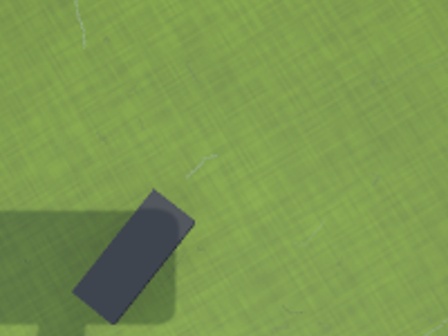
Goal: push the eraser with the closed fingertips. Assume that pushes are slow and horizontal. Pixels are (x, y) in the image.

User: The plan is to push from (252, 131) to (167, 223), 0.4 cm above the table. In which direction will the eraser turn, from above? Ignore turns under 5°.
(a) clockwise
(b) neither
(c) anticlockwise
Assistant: b
